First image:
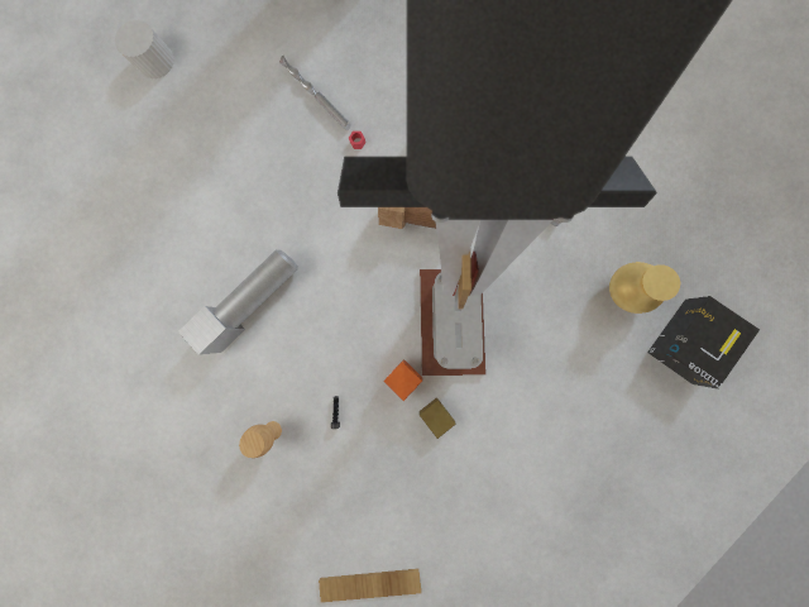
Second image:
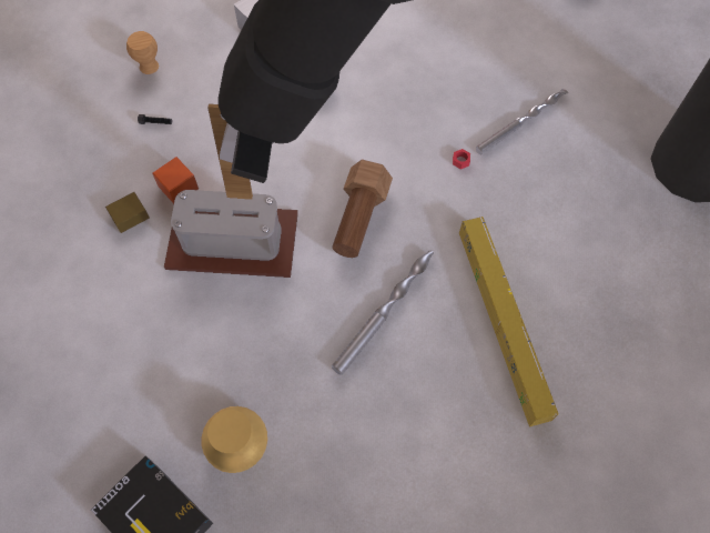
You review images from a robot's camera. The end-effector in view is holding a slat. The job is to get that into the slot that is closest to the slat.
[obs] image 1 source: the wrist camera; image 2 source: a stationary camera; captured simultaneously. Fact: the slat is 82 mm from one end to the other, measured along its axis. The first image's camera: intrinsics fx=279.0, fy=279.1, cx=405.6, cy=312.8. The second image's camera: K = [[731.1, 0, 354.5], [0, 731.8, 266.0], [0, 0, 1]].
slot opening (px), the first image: (457, 299)
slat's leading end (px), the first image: (460, 296)
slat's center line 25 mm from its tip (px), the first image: (461, 290)
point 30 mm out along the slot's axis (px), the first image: (464, 292)
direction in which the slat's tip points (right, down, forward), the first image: [0.16, 0.07, 0.98]
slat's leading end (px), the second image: (239, 197)
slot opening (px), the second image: (245, 213)
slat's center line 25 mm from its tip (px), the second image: (235, 172)
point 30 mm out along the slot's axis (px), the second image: (239, 190)
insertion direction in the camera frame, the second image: [-0.01, 0.43, 0.90]
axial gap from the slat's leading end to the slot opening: 20 mm
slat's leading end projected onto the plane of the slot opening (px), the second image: (243, 212)
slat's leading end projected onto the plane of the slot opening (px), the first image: (456, 300)
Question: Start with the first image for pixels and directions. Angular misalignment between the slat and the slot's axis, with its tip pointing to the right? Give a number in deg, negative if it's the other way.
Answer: 7
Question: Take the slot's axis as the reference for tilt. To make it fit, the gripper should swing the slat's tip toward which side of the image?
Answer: Left
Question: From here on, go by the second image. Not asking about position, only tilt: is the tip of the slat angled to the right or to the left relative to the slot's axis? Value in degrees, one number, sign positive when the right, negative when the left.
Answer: -2
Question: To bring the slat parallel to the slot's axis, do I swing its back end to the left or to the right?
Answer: left
